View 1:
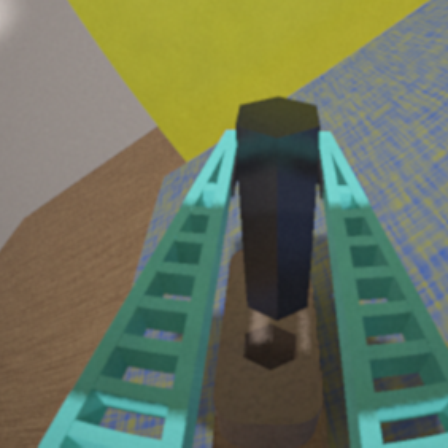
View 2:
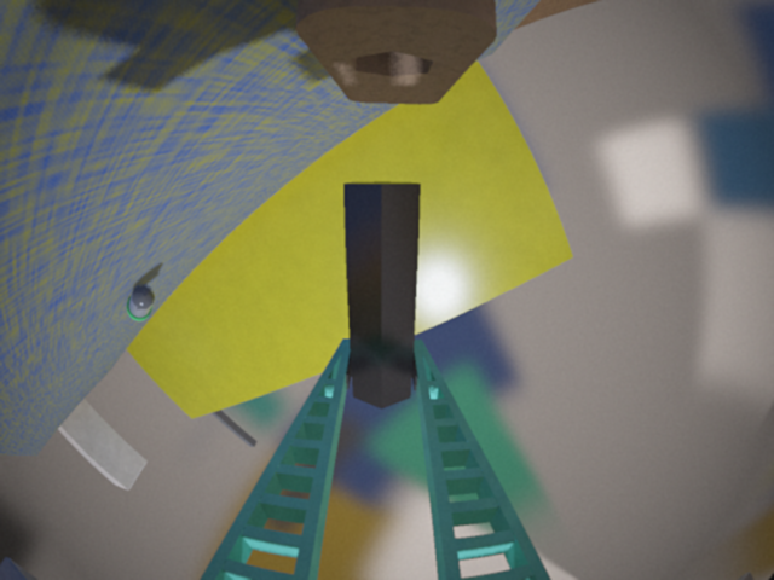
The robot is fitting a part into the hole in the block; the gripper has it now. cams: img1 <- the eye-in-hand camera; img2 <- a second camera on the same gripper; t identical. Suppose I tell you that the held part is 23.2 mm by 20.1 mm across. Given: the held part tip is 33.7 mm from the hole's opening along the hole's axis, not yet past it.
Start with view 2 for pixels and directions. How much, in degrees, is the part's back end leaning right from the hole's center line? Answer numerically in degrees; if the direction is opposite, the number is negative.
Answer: 1

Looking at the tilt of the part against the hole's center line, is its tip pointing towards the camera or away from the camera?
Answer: Away

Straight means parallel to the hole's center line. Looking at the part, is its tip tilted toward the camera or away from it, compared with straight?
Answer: away

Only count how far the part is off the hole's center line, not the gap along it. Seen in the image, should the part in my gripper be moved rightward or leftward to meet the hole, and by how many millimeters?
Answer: Rightward, 2 mm

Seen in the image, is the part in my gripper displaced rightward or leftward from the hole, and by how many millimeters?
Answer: Leftward, 2 mm
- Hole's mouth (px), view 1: x=270, y=346
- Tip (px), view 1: x=277, y=294
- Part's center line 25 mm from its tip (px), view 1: x=277, y=245
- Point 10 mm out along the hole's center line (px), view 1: x=271, y=332
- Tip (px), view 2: x=382, y=182
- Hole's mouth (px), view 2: x=391, y=65
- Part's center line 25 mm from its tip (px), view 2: x=382, y=268
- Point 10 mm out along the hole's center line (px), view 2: x=391, y=98
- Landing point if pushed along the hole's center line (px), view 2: x=385, y=65
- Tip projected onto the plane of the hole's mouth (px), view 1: x=275, y=345
